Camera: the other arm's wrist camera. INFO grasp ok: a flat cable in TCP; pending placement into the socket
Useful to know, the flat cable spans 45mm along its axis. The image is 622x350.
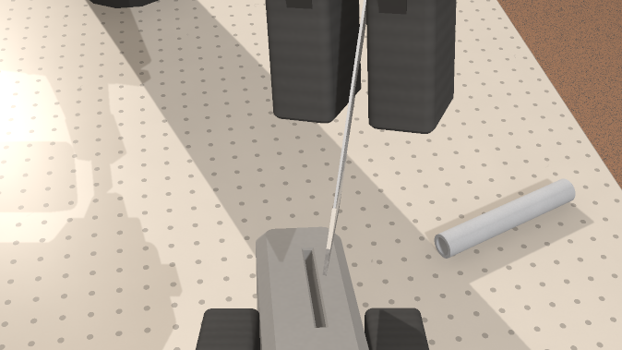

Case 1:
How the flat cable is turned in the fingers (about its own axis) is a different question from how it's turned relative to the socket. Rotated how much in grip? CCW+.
+14.7°

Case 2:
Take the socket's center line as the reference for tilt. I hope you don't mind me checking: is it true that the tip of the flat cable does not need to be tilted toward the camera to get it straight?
Yes

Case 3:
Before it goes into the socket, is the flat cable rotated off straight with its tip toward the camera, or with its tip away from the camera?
It's rotated with its tip toward the camera.

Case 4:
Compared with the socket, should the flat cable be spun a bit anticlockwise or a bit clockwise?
anticlockwise

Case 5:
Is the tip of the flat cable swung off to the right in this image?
No.

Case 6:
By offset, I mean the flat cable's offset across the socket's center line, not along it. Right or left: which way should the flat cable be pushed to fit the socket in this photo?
It should be pushed to the left.

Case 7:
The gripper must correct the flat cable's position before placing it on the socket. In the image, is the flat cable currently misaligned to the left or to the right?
To the right
